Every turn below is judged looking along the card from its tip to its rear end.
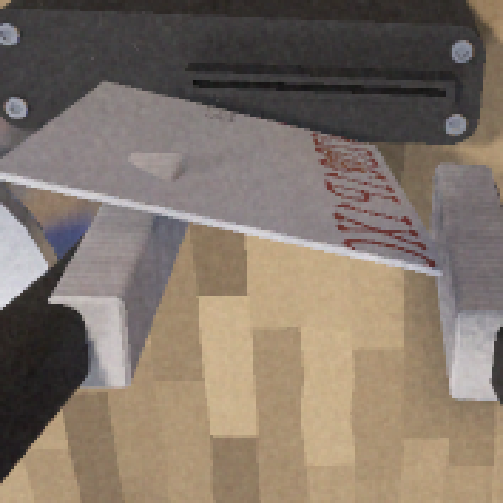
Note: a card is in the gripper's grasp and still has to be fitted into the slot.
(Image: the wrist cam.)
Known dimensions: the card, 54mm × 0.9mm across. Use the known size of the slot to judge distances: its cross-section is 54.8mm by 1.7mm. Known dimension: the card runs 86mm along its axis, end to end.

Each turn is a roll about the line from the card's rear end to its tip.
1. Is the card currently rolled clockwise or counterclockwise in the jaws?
counterclockwise
